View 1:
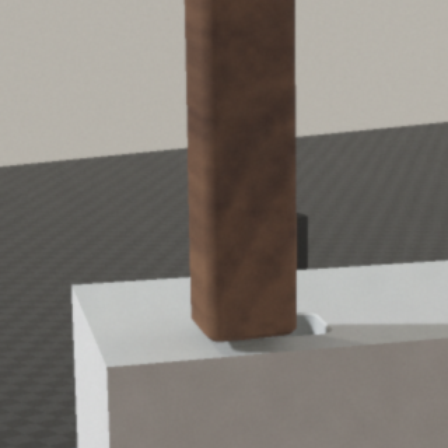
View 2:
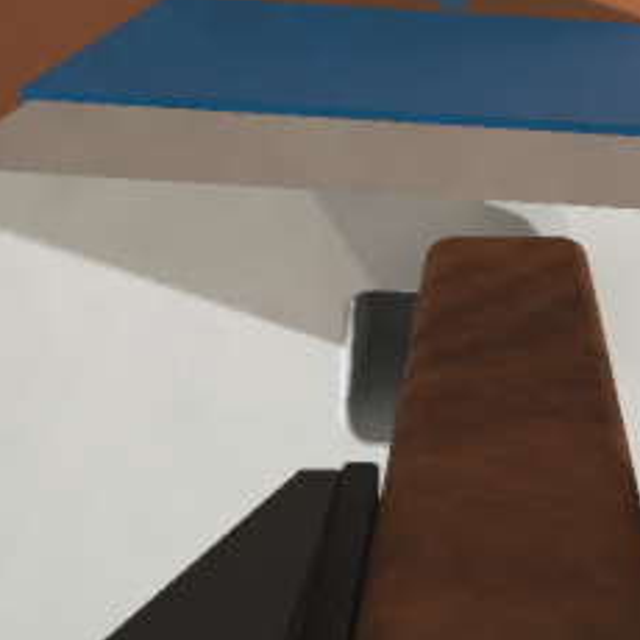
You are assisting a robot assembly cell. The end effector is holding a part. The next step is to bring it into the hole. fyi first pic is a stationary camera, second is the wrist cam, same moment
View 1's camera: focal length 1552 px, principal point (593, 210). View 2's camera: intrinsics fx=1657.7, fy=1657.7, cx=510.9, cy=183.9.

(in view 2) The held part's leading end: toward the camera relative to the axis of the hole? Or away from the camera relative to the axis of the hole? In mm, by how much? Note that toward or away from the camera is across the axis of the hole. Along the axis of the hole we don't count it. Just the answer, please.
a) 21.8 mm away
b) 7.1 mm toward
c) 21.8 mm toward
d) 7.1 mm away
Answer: b
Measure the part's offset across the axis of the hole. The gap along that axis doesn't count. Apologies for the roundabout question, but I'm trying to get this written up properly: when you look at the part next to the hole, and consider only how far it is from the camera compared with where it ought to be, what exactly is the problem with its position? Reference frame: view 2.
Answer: It's too close to the camera
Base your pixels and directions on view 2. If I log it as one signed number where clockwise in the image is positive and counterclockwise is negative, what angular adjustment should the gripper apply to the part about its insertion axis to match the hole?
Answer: 4°
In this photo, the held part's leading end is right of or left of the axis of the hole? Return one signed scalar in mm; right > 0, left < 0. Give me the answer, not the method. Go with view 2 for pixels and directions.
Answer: 7.3
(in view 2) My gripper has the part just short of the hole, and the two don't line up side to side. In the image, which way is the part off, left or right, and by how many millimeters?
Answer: Right, 7.3 mm
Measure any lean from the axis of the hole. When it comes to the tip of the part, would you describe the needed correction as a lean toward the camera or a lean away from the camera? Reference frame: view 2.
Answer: Toward
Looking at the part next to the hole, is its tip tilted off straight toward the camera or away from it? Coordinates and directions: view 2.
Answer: Its tip is tilted off away from the camera.
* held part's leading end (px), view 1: (243, 327)
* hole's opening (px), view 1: (279, 325)
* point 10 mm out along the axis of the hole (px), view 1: (278, 269)
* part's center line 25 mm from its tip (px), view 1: (241, 182)
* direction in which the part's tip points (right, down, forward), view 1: [-0.04, 0.97, 0.22]
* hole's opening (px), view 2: (424, 371)
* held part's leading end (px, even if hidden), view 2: (506, 313)
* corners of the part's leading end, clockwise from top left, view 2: (434, 244), (578, 244), (577, 381), (435, 381)
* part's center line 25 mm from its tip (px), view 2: (507, 398)
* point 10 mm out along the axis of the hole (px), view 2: (418, 409)
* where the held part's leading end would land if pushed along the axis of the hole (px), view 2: (506, 307)
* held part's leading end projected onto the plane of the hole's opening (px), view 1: (243, 338)
